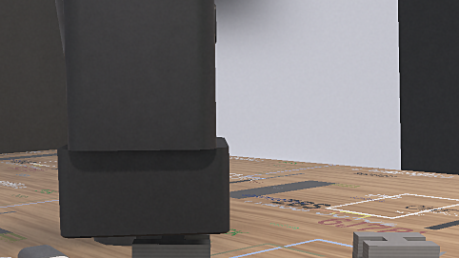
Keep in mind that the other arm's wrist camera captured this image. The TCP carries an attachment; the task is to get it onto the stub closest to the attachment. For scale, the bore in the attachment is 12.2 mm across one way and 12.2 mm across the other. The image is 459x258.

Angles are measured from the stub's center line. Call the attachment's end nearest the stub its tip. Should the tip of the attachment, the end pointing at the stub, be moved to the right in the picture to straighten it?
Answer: No

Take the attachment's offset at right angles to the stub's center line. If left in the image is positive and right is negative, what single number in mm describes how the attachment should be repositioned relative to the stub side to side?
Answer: -3.3 mm

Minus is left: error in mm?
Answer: -3.3 mm
